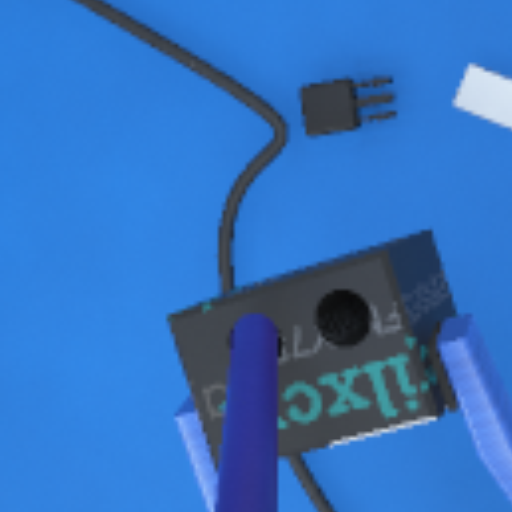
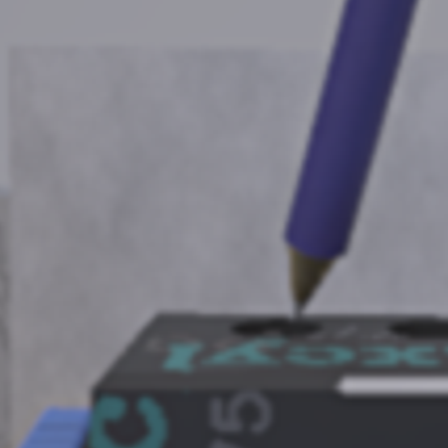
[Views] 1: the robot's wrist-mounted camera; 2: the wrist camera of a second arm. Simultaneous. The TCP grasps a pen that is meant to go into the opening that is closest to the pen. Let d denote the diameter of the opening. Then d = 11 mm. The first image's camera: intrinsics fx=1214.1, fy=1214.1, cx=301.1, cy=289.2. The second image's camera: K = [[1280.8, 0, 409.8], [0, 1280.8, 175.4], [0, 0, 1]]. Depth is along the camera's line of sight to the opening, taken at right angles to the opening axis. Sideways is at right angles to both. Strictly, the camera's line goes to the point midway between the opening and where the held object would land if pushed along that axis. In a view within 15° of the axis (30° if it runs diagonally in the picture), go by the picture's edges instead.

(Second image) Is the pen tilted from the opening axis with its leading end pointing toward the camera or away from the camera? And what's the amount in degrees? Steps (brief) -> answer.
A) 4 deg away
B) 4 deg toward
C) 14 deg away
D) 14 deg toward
If it were straight, the pen would be seen about 78° from end-on
It's seen about 64° from end-on
Its back end leans 78 - 64 = 14° toward the camera, so its leading end points away from the camera
Answer: C

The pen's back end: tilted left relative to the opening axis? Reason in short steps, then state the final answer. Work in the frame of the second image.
Leading end at (295, 317)
30 mm back along its center line: (358, 86)
If it were straight, that would be at (296, 68)
The difference has a component of 59.5 px right
At about 8.62 px/mm, that's 59.5 / 8.62 = 6.9 mm
Its back end leans asin(6.9 / 30) = 13° that way, so its leading end points left
Answer: No

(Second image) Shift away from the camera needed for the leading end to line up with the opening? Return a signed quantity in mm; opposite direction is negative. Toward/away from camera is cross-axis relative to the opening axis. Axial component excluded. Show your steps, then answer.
The second image: leading end at (295, 317), opening at (277, 328)
The first image: leading end at (255, 317), opening at (255, 343)
Let g be the gap along the axis, d the offset away from the second image's camera, and s the offset to the right in the second image
s ≈ 2.1 mm
In the second image it looks 1.3 mm out along the axis: 0.98 g + 0.21 d = 1.3
In the first image it looks -4.5 mm across the axis (down is positive): -0.99 d + 0.14 s = -4.5
Solving: g = 0.3 mm, d = 4.8 mm
Answer: -4.8
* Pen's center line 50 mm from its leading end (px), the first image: (250, 419)
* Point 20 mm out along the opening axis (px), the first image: (218, 363)
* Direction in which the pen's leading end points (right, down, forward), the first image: [-0.02, -0.29, 0.96]
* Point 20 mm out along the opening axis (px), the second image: (278, 158)
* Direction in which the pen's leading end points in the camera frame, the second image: [-0.27, 0.91, 0.31]
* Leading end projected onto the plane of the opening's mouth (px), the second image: (295, 320)
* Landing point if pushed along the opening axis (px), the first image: (256, 316)

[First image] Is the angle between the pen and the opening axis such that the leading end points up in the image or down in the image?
Up

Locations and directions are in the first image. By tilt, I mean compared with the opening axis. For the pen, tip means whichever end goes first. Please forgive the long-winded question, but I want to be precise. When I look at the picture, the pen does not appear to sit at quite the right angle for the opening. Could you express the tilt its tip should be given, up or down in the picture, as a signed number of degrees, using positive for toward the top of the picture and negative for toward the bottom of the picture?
-16°

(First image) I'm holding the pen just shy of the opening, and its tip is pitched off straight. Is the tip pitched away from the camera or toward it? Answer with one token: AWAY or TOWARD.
AWAY

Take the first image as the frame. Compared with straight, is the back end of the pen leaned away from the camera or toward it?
Toward the camera
